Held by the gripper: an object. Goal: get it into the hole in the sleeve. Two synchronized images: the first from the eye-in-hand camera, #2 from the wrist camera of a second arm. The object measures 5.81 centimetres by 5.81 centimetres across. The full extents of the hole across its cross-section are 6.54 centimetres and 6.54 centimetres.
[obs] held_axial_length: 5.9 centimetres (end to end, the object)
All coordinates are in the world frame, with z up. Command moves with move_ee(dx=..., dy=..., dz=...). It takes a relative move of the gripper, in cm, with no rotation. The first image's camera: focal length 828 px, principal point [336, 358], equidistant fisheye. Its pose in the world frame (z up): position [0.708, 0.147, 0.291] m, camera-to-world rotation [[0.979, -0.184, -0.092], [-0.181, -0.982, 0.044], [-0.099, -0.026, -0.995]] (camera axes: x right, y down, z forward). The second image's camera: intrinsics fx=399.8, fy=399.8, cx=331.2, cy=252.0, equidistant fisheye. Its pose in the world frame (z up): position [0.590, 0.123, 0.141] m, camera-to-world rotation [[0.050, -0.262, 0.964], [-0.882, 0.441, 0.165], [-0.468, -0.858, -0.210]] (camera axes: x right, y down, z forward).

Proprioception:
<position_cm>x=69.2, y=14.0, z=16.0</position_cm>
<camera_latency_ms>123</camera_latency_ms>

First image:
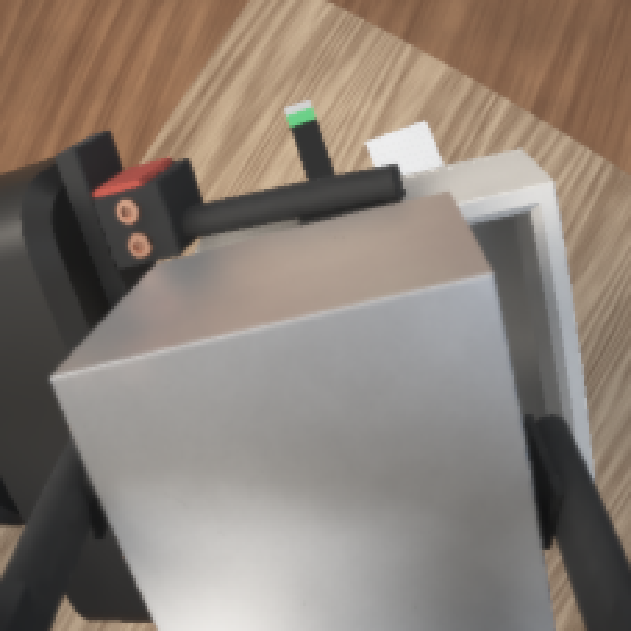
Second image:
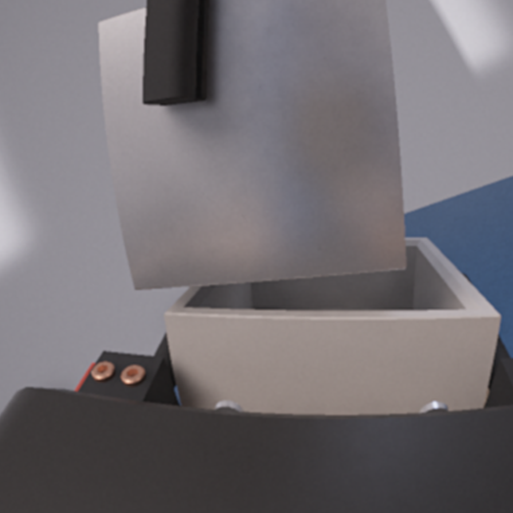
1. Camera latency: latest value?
123 ms

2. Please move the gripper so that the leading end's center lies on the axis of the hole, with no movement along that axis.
move_ee(dx=1.3, dy=-1.2, dz=-0.7)
